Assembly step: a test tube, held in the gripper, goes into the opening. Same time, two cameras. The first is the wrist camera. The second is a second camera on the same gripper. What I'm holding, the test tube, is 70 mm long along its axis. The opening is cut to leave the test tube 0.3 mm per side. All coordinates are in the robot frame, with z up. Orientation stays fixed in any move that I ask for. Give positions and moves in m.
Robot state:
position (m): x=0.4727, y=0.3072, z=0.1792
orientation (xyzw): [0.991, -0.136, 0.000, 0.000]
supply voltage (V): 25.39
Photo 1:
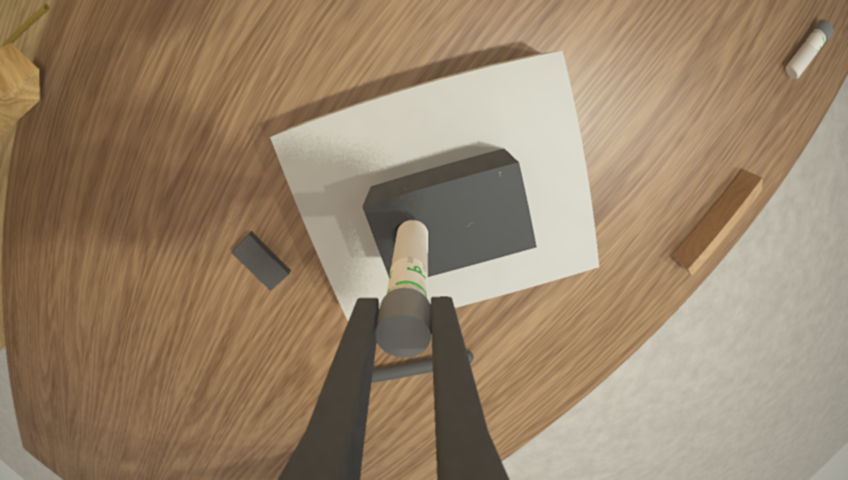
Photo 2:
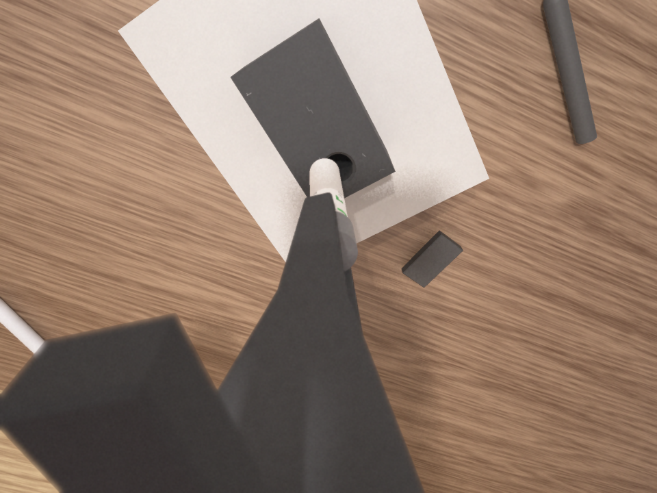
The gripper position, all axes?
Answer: x=0.4727, y=0.3072, z=0.1792

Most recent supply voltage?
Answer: 25.39 V
